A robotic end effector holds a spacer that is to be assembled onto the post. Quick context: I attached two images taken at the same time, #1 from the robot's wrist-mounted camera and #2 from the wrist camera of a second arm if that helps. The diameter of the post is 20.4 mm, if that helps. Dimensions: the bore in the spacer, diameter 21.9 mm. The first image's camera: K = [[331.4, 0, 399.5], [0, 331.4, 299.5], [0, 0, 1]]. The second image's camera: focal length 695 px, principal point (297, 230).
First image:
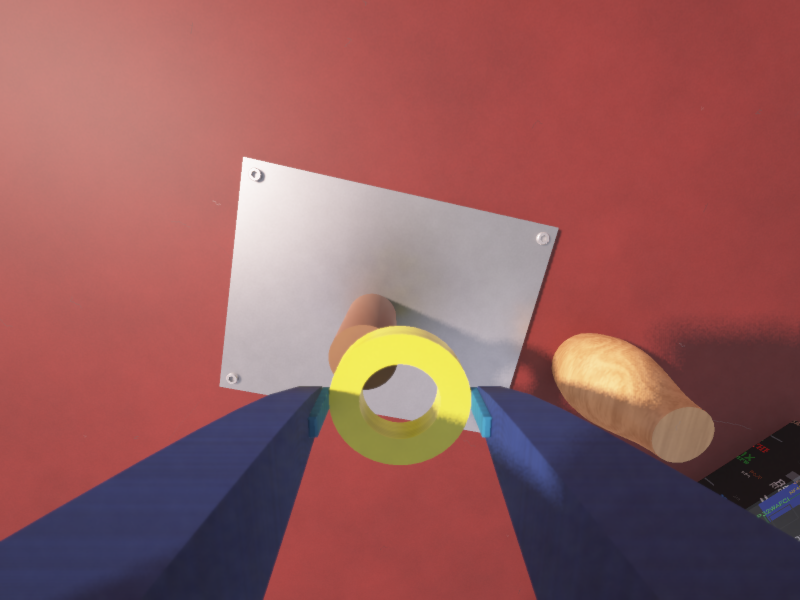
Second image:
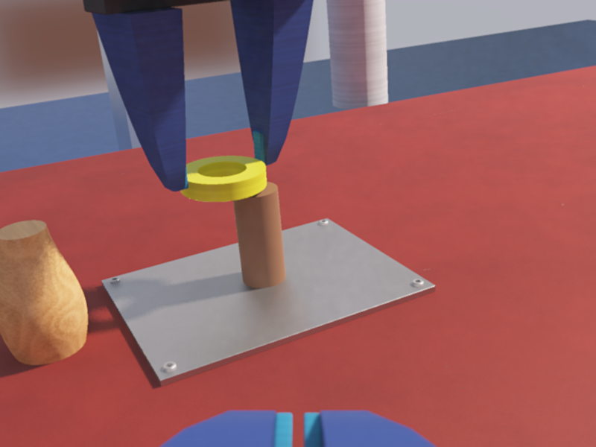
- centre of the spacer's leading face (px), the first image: (399, 388)
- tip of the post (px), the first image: (363, 358)
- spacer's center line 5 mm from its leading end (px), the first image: (399, 396)
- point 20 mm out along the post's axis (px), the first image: (356, 391)
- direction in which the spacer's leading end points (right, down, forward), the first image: [0.00, -0.20, 0.98]
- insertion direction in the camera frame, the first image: [-0.03, -0.22, 0.98]
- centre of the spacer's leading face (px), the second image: (223, 186)
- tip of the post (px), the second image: (254, 189)
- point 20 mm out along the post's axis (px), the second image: (250, 145)
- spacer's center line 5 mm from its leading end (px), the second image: (222, 175)
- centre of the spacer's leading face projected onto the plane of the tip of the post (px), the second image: (224, 191)
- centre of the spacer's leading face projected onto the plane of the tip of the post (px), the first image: (399, 384)
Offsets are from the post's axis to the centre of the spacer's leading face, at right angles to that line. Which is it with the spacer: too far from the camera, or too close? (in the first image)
Too far from the camera, 7.8 mm.
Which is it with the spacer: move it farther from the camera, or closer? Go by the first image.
Move it closer to the camera, 7.8 mm.
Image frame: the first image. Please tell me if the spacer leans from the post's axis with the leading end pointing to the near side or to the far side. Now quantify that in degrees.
far side, 1 degree
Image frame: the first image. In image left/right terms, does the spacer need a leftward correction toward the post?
Yes
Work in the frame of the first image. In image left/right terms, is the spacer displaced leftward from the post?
No
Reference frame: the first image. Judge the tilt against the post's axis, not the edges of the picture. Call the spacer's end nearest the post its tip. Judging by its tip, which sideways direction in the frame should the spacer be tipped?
Left
